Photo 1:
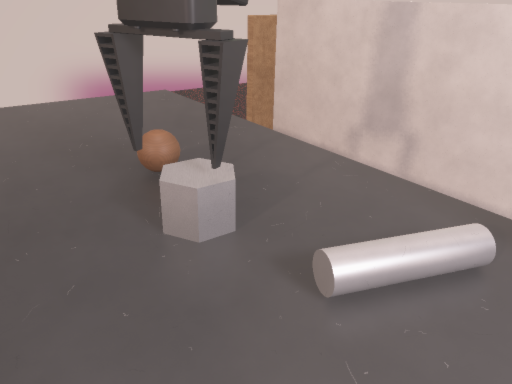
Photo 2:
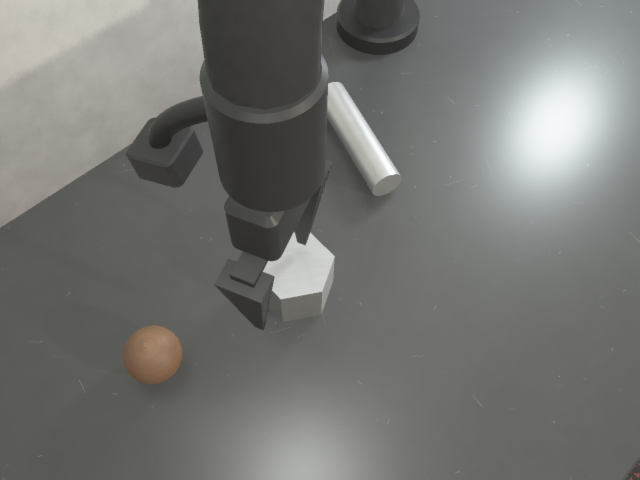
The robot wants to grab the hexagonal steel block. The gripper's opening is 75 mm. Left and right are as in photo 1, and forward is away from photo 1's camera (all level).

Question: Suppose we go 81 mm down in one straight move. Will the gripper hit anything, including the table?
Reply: Yes
